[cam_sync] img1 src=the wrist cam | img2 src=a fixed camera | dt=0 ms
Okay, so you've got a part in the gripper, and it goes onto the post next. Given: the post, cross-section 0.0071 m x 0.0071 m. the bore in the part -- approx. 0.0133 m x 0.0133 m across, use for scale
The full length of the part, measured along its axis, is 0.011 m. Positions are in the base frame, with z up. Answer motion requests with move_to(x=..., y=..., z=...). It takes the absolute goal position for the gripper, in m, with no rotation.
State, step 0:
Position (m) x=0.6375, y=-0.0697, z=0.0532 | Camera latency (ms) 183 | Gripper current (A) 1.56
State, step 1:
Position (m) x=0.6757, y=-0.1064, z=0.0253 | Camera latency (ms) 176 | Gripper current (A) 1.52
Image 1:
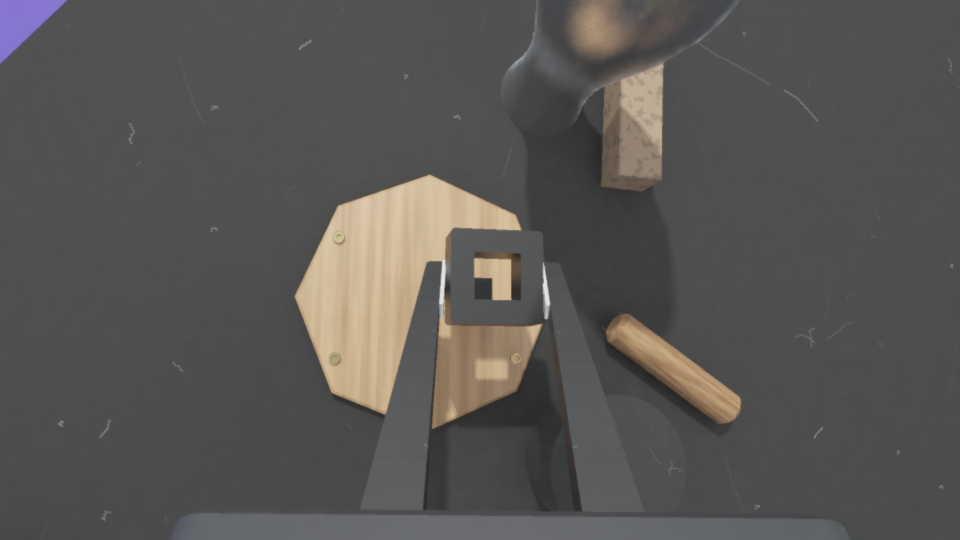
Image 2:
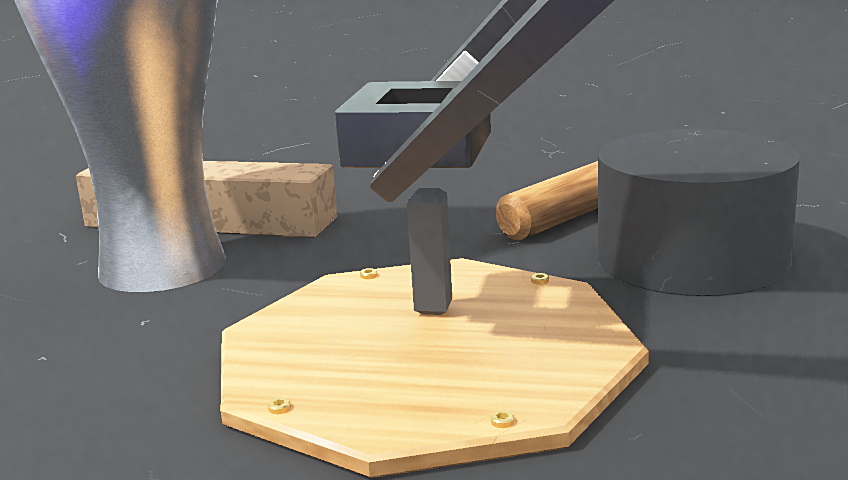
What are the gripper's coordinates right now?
x=0.6757, y=-0.1064, z=0.0253

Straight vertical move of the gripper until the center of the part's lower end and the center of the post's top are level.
move_to(x=0.6757, y=-0.1064, z=0.0163)

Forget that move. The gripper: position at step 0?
x=0.6375, y=-0.0697, z=0.0532
